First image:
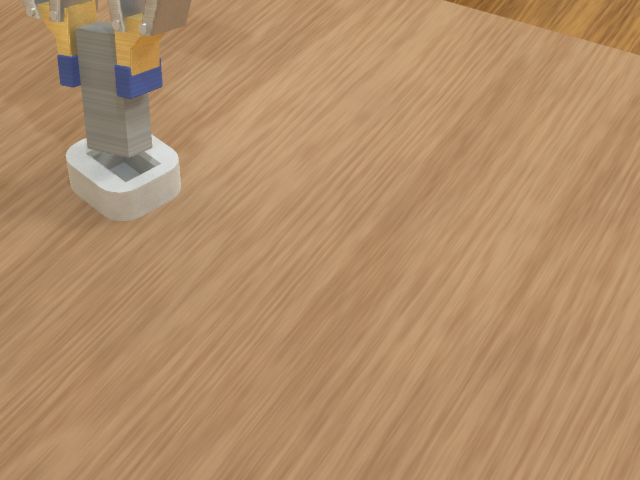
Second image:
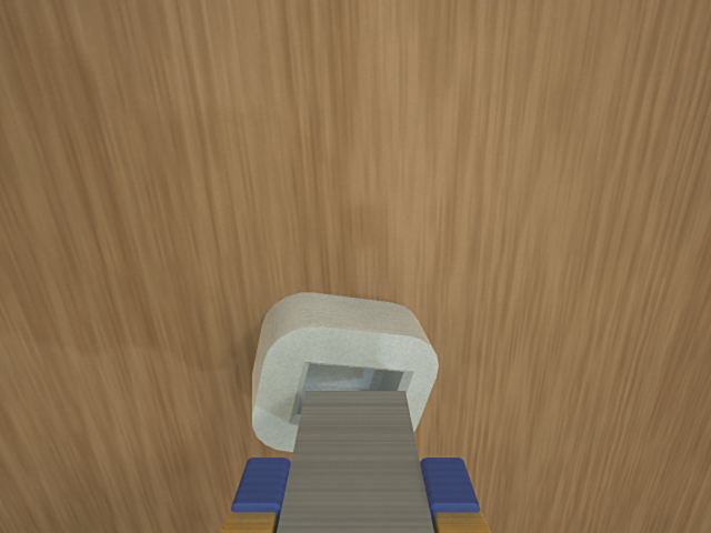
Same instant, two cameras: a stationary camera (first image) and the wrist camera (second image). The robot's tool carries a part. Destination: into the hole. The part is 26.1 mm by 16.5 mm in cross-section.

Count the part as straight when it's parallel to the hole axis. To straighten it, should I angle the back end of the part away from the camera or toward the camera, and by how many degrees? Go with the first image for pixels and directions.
Toward the camera, 17 degrees
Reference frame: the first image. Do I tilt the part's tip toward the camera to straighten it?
No.
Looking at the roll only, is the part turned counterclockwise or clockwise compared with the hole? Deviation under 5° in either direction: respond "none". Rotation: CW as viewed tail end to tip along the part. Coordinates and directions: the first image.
counterclockwise
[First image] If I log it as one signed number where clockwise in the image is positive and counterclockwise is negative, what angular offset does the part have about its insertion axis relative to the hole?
-13°
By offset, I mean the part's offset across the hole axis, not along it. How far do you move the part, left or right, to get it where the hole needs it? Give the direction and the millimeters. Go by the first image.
0.9 mm right
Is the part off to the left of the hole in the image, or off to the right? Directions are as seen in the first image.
It's off to the left.
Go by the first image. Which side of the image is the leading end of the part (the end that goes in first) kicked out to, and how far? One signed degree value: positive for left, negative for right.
2°
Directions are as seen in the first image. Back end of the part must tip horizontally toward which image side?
Left
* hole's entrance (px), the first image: (123,158)
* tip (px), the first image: (120,148)
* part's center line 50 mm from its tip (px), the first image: (110,44)
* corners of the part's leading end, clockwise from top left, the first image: (89,148), (111,139), (151,148), (128,158)
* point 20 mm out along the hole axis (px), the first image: (118,124)
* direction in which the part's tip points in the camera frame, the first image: [0.02, 0.91, 0.41]
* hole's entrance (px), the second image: (351,397)
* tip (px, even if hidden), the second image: (355,418)
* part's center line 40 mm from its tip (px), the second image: (355,528)
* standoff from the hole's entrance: 6.6 mm
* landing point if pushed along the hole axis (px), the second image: (351,401)
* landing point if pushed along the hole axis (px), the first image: (121,159)
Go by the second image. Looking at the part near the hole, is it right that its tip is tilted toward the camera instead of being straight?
No
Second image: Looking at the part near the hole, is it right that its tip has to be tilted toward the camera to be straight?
Yes
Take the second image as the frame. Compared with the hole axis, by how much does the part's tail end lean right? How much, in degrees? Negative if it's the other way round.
-7
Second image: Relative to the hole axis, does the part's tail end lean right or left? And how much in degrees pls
left, 7°
